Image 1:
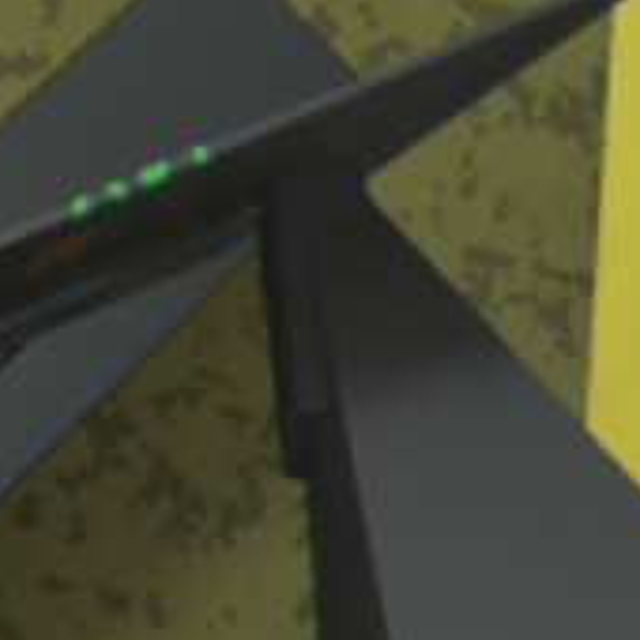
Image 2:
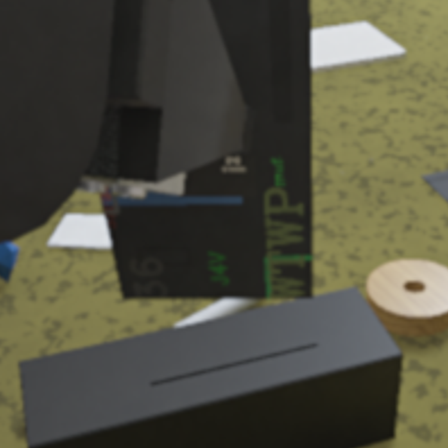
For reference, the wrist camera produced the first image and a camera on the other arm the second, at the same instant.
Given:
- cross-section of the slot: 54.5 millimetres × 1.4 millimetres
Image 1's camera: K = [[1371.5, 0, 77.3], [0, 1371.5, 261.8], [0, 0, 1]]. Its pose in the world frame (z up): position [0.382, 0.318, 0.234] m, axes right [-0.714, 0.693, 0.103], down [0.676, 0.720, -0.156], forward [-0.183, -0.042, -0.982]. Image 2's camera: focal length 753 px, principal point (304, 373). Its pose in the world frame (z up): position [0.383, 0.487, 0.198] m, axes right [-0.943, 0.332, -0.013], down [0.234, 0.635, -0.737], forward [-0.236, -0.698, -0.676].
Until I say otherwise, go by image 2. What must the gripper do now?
Turn the grasped plastic card 20° anticlockwise, as seen from its tail end. Shift the grasped plastic card 3 mm to the right and 6 mm away from the viewer. Then slide it straight in.

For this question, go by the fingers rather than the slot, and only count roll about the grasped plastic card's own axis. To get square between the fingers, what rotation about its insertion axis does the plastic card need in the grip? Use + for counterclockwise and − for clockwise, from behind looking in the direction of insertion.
-25°

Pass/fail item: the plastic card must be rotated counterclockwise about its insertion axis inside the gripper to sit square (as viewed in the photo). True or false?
False
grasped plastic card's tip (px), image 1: (120, 296)
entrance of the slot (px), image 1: (90, 278)
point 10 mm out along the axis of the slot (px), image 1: (98, 267)
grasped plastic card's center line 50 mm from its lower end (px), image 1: (198, 219)
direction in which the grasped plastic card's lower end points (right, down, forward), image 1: [-0.10, 0.16, 0.98]
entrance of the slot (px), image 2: (236, 363)
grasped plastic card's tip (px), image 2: (218, 299)
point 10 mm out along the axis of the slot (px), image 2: (234, 339)
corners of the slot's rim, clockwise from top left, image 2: (153, 382), (314, 344), (315, 346), (154, 385)
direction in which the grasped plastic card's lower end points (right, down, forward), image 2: [0.01, 0.74, 0.68]
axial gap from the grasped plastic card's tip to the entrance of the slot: 30 mm
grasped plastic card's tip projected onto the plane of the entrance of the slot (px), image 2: (226, 377)
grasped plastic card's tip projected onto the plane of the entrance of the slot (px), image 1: (92, 324)

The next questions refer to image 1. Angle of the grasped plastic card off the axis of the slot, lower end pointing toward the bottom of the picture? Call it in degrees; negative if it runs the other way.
0
